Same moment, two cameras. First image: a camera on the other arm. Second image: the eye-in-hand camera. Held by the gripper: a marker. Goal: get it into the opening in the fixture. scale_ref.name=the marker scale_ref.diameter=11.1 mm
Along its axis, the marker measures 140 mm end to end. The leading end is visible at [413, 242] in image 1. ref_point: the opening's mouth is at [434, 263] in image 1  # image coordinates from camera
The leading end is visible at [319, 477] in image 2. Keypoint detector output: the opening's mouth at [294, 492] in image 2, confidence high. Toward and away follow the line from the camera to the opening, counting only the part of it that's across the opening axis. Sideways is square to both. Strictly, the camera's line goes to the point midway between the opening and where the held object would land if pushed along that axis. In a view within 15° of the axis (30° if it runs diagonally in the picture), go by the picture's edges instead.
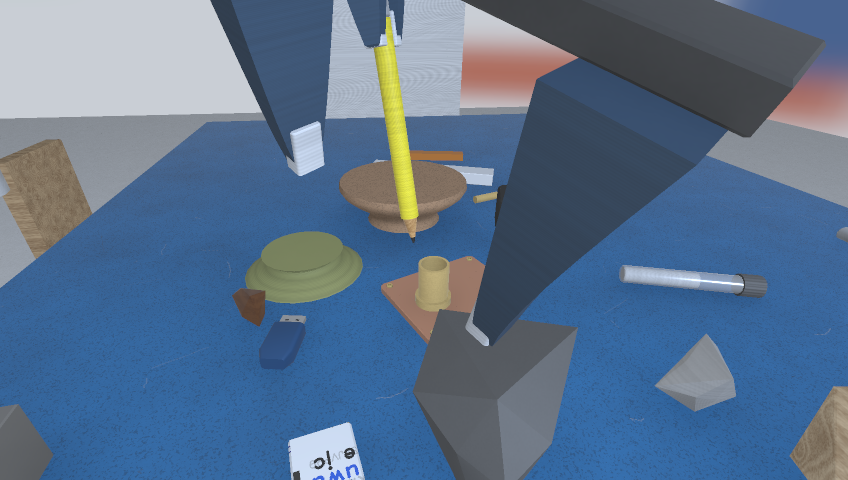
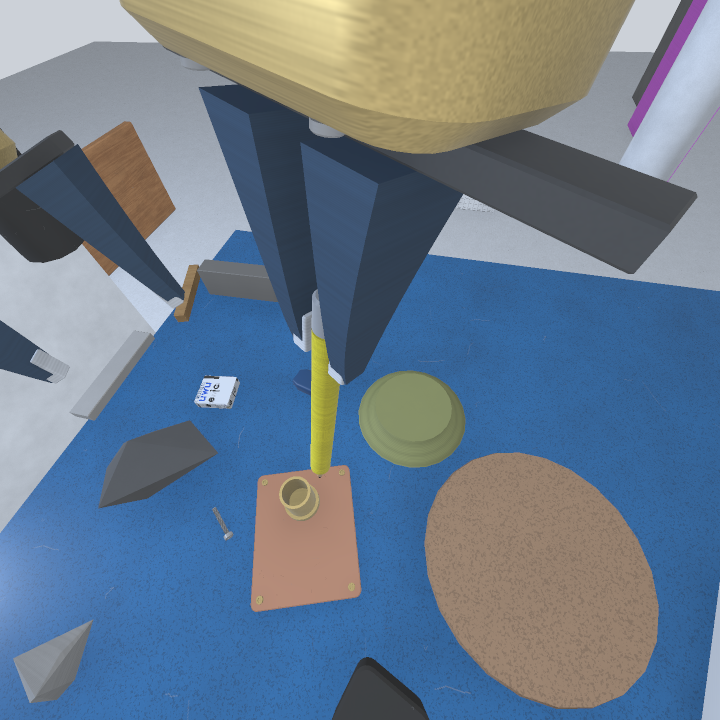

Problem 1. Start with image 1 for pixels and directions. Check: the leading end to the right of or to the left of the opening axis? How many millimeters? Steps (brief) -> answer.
Leading end at [413, 242], opening at [434, 263]
Gap along the axis ≈ 8.2 mm
Pushed straight in, it lands at [413, 253]
Its miss has a component of 20.5 px left
Scale that way ≈ 1.58 px/mm
Offset = 20.5 / 1.58 = 13.0 mm
Answer: Left, 13.0 mm

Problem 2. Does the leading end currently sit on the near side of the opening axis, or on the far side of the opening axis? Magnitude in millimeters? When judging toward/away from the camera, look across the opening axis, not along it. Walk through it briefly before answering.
Image 1: leading end at [413, 242], opening at [434, 263]
Image 2: leading end at [319, 477], opening at [294, 492]
Let g be the gap along the axis, d the offset away from image 1's camera, and s the offset to the right in image 1
s ≈ -13.0 mm
In image 1 it looks 12.9 mm out along the axis: 0.85 g + 0.53 d + 0.02 s = 12.9
In image 2 it looks -3.1 mm out along the axis: 0.32 g - 0.88 d - 0.35 s = -3.1
Solving: g = 8.2 mm, d = 11.7 mm
Answer: Far side, 11.7 mm

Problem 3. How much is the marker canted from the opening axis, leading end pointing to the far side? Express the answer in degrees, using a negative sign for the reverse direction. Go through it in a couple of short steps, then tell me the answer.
If it were straight, the marker would be seen about 61° from end-on
It's seen about 67° from end-on
Its tail end leans 67 - 61 = 6° to the far side, so its leading end points to the near side
Answer: -6

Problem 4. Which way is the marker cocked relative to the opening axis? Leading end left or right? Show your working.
Leading end at [413, 242]
50 mm back along its center line: [401, 165]
If it were straight, that would be at [413, 167]
The difference has a component of 12.3 px left
At about 1.72 px/mm, that's 12.3 / 1.72 = 7.2 mm
Its tail end leans asin(7.2 / 50) = 8° that way, so its leading end points right
Answer: Right

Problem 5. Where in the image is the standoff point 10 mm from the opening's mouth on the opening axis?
[434, 249]

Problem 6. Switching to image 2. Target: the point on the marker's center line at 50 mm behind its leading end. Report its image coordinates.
[322, 439]

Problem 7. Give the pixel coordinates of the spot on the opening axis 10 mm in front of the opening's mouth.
[291, 487]

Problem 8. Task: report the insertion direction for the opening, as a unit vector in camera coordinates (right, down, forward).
[0.04, 0.58, 0.82]

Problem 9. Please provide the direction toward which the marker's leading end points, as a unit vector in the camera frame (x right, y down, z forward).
[-0.11, 0.64, 0.76]

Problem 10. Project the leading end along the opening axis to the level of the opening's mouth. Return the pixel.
[321, 480]

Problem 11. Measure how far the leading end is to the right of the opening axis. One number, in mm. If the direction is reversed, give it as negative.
17.0

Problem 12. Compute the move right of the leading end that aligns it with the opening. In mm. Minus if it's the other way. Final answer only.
-17.0
